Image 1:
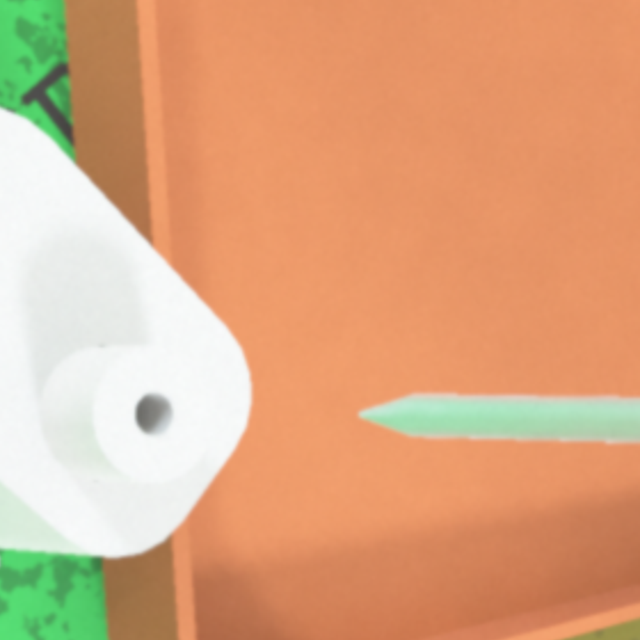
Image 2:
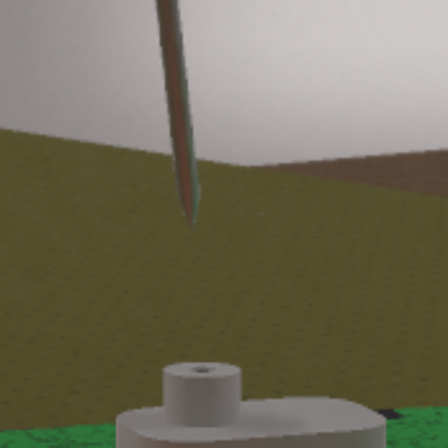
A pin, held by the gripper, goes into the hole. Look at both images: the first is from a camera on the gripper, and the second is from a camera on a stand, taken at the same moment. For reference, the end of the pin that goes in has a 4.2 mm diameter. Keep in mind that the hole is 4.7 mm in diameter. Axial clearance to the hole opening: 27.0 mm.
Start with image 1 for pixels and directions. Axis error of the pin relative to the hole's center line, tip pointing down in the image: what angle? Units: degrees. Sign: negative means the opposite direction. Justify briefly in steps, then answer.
Tip at (361,414)
30 mm back along its center line: (630,419)
If it were straight, that would be at (592,414)
The difference has a component of 5.5 px down in the image
At about 10.99 px/mm, that's 5.5 / 10.99 = 0.5 mm
Its rear end leans asin(0.5 / 30) = 1° that way, so its tip points up in the image
=> -1
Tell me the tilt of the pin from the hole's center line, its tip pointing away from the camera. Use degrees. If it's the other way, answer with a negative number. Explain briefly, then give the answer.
Tip at (361,414)
30 mm back along its center line: (630,419)
If it were straight, that would be at (592,414)
The difference has a component of 43.1 px farther from the camera
At about 7.14 px/mm, that's 43.1 / 7.14 = 6.0 mm
Its rear end leans asin(6.0 / 30) = 12° that way, so its tip points closer to the camera
=> -12
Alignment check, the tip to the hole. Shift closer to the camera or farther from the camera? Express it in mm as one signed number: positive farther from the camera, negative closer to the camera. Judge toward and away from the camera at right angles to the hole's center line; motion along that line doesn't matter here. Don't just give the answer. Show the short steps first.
Image 1: tip at (361,414), hole at (156,413)
Image 2: tip at (192,228), hole at (202,369)
Let g be the gap along the axis, d the offset away from image 1's camera, and s the offset downward in image 1
s ≈ 0.1 mm
In image 1 it looks 18.9 mm out along the axis: 0.58 g + 0.82 d = 18.9
In image 2 it looks 25.8 mm out along the axis: 0.98 g - 0.17 d + 0.09 s = 25.8
Solving: g = 27.0 mm, d = 3.9 mm
=> -3.9
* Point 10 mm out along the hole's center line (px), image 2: (202,316)
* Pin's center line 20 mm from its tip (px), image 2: (180,122)
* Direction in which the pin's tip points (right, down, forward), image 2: [0.10, 0.91, 0.40]
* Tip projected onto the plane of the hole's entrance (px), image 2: (191,373)
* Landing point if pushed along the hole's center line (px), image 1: (189,414)
